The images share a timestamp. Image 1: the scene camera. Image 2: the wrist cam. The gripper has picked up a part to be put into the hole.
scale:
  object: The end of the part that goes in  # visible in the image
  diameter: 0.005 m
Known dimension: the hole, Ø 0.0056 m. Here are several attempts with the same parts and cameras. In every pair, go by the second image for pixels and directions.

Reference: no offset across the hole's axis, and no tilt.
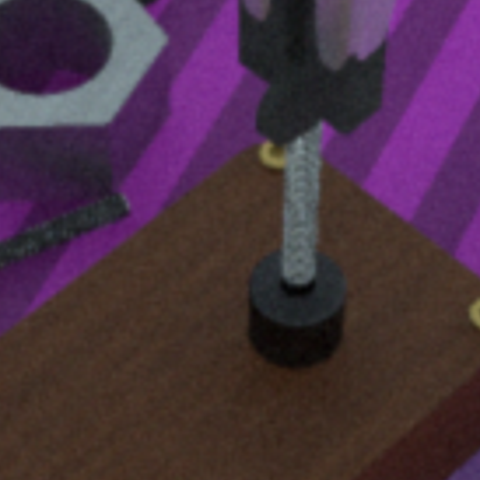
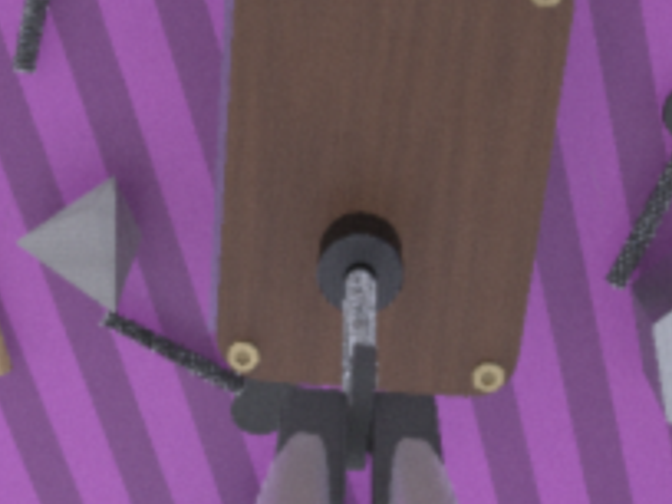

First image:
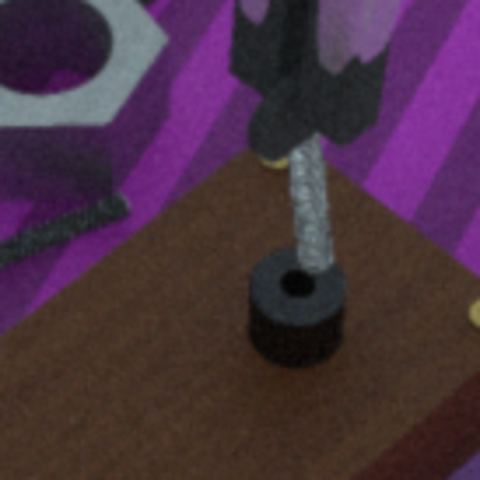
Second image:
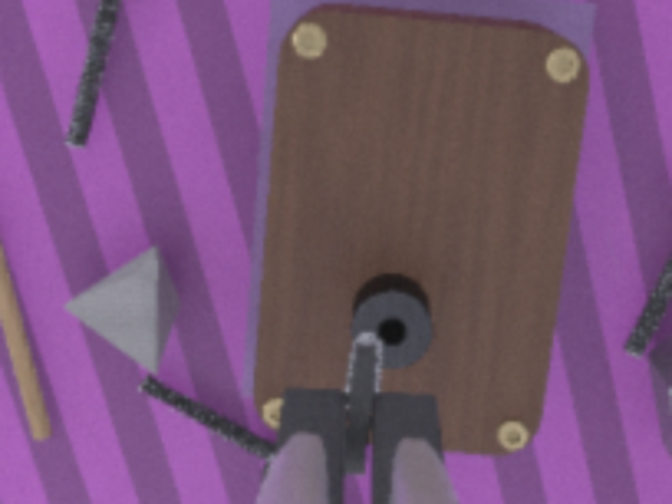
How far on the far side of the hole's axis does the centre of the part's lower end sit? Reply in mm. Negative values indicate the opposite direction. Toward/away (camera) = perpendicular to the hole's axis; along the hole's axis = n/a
-1.9
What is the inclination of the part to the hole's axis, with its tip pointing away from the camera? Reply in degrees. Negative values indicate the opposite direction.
9.3
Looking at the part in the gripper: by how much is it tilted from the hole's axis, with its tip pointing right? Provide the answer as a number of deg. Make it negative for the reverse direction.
0.8

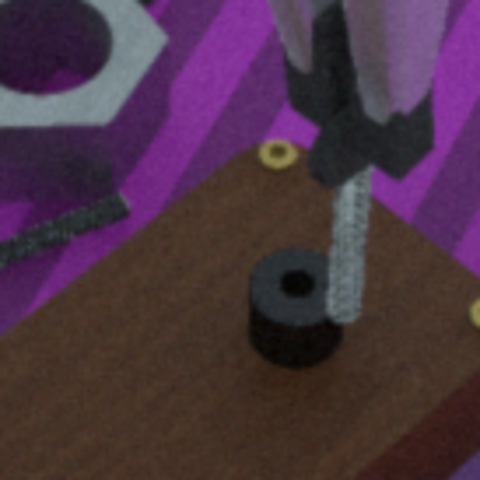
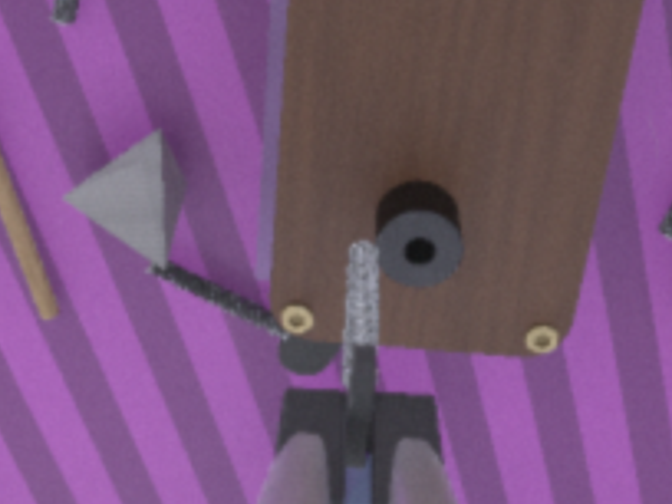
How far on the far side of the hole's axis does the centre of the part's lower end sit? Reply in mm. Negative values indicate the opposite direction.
-1.2
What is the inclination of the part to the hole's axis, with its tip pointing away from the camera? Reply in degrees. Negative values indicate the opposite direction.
0.0
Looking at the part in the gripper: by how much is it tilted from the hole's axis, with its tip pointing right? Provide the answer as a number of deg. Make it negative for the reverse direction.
0.4
